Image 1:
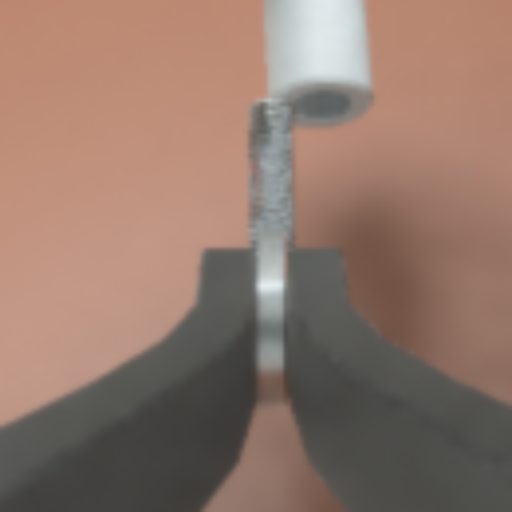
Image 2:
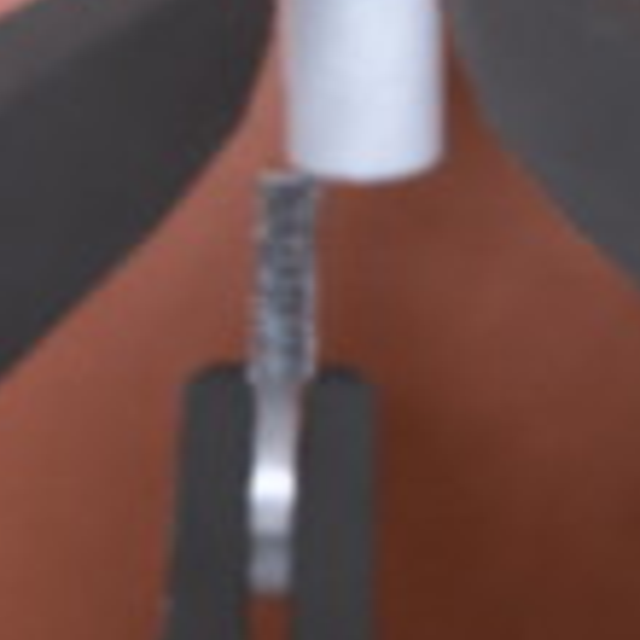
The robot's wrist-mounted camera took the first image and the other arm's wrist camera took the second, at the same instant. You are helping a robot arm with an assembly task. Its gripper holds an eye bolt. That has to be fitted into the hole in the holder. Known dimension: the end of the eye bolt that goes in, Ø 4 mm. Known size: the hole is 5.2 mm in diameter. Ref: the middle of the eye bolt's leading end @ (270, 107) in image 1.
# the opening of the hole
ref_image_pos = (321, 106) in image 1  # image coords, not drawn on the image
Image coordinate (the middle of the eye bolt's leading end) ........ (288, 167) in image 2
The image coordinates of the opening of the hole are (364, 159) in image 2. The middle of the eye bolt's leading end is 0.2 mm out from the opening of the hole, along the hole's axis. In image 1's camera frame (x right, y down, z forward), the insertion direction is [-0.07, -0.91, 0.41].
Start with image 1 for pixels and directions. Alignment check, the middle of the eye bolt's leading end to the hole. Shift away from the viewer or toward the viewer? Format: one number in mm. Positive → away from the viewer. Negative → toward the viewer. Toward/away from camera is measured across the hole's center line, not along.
+0.8
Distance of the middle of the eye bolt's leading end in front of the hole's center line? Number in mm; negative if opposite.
+0.8
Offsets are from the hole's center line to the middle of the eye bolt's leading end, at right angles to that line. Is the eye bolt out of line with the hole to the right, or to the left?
left
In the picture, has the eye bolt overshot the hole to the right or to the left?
It has overshot to the left.
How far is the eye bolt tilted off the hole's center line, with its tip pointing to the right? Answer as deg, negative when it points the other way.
+3
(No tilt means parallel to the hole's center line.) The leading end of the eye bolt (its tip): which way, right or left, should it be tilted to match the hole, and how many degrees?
Left, 3°
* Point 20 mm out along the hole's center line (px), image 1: (337, 314)
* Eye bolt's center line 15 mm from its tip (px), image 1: (272, 264)
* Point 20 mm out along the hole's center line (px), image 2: (367, 476)
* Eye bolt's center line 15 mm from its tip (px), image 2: (280, 405)
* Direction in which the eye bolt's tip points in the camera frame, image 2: [0.04, -0.99, -0.15]
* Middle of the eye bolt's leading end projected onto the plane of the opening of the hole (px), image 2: (288, 163)
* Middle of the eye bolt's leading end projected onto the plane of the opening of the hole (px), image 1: (270, 105)
